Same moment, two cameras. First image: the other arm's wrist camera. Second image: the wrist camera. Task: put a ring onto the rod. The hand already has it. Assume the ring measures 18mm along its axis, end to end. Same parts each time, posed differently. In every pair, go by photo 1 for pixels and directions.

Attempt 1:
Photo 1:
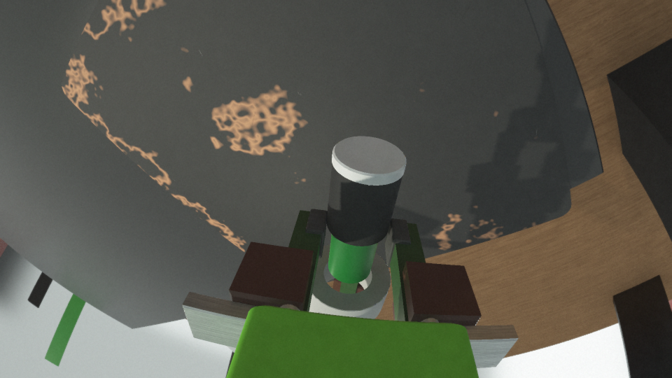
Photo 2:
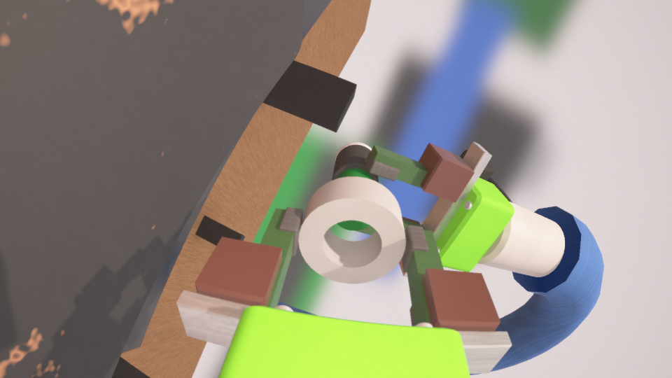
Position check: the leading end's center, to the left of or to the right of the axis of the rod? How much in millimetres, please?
0.0 mm
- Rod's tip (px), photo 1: (349, 266)
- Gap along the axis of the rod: 5.9 mm

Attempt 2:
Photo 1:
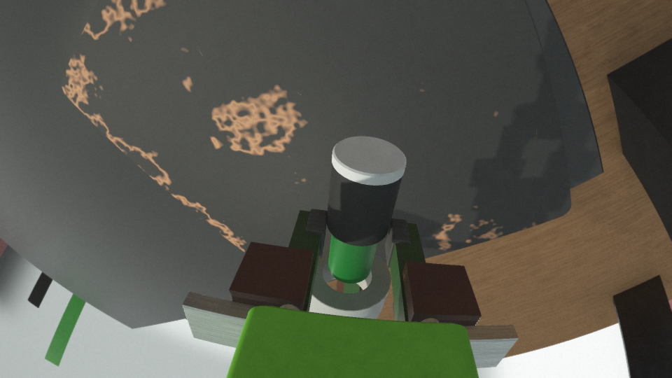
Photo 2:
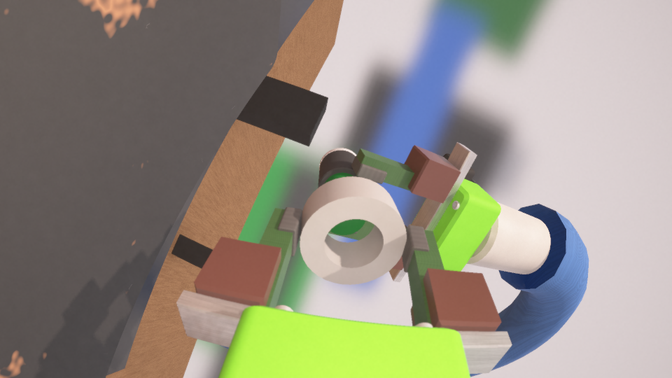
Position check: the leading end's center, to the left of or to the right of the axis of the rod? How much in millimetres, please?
Left, 0.3 mm
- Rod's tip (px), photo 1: (349, 266)
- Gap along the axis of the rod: 3.0 mm

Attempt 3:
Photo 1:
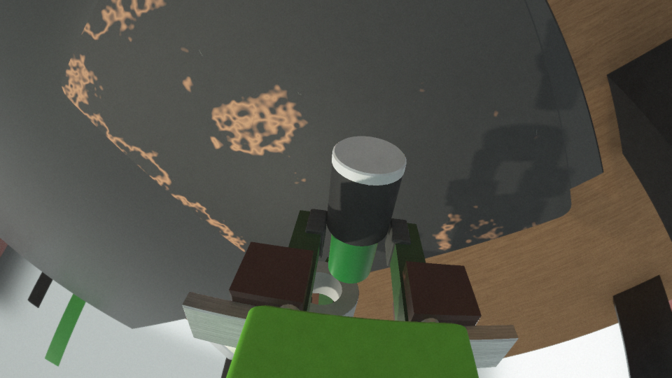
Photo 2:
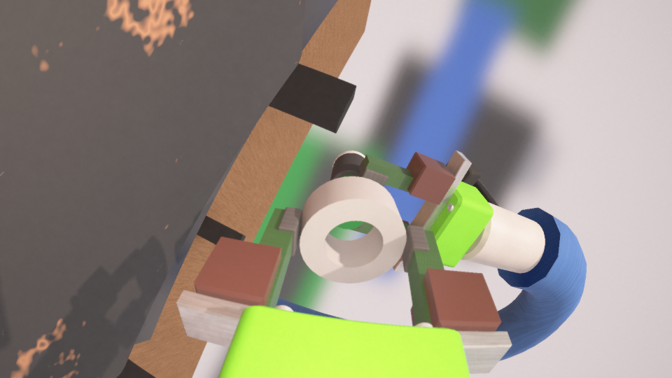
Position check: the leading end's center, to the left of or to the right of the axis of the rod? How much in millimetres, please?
Left, 12.8 mm
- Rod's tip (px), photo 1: (349, 266)
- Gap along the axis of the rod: 25.6 mm

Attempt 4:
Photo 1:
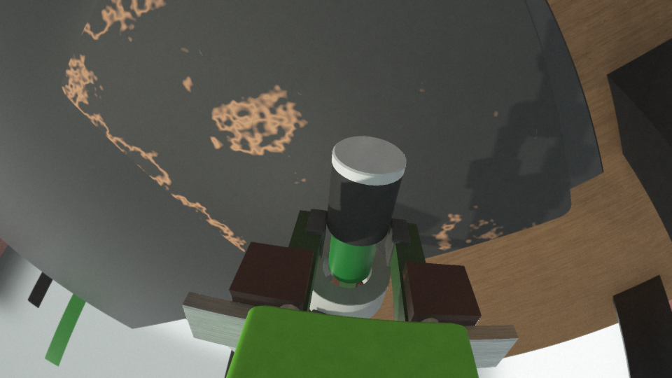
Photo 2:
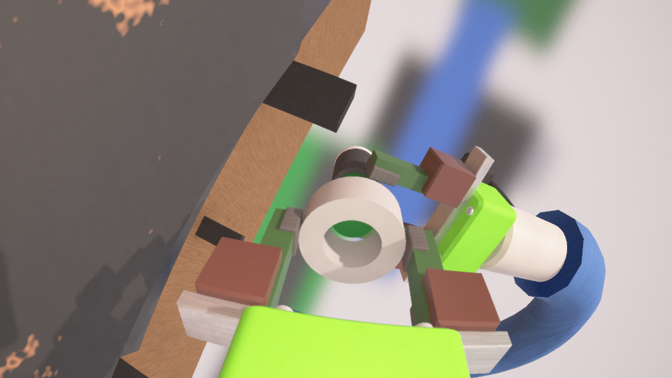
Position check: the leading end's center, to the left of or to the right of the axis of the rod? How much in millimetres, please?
Left, 0.9 mm
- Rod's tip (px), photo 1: (349, 266)
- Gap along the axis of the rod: 1.5 mm

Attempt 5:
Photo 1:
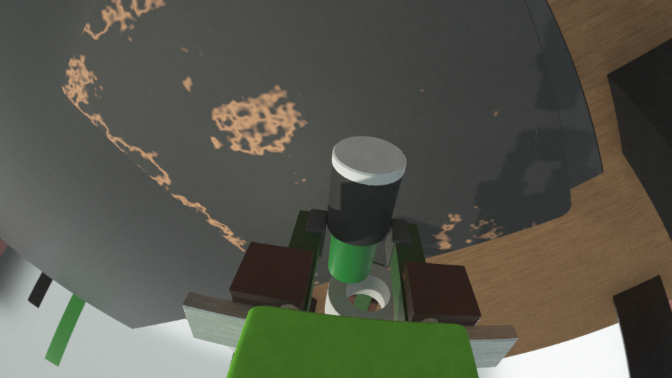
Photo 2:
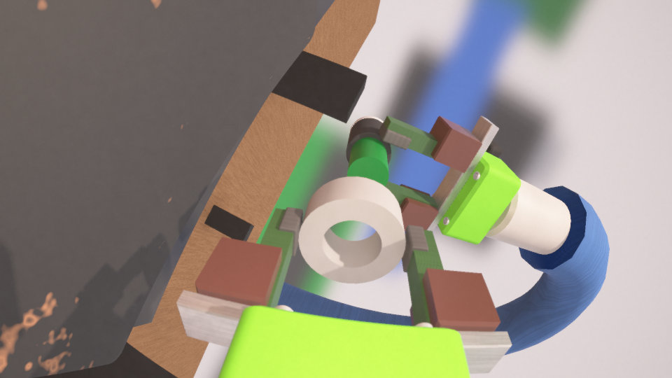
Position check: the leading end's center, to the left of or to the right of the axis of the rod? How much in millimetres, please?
Right, 12.0 mm
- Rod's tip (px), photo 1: (349, 266)
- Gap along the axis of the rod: 21.0 mm

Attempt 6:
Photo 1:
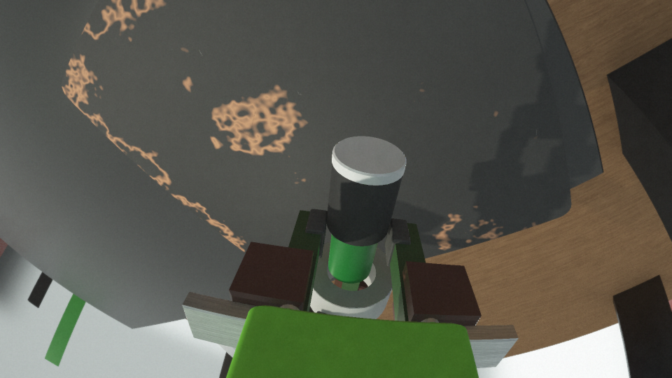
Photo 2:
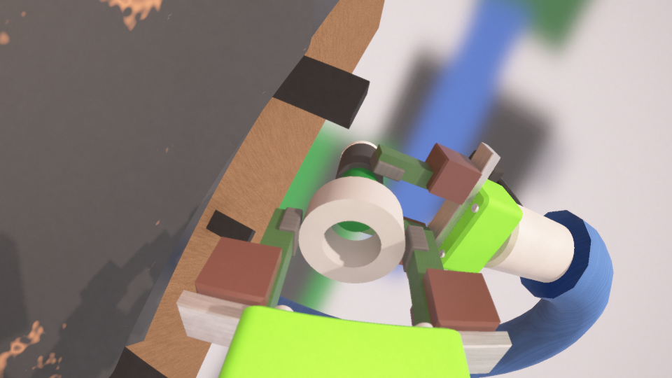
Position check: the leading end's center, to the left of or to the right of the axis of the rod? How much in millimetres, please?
Right, 1.3 mm
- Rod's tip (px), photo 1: (349, 266)
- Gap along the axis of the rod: 2.5 mm
